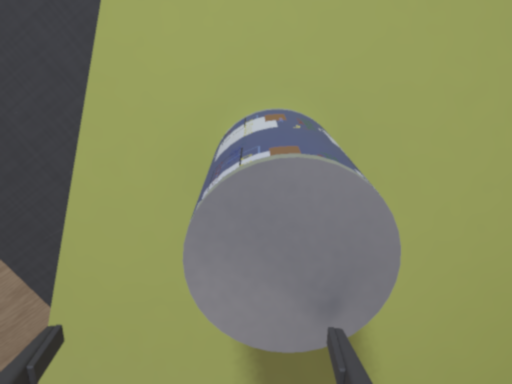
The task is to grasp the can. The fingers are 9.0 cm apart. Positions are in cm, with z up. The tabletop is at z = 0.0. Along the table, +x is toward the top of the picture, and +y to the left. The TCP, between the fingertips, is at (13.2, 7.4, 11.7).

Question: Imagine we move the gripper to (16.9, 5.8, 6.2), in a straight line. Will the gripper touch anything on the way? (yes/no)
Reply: yes

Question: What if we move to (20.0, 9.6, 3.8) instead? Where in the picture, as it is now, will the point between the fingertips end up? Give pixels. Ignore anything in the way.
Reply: (164, 102)

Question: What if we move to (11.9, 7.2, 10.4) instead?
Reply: (208, 340)

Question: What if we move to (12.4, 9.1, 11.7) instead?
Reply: (149, 352)

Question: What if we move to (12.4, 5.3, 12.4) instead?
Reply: (258, 368)

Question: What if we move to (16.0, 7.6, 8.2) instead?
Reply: (200, 218)

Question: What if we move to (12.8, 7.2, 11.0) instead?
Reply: (203, 332)
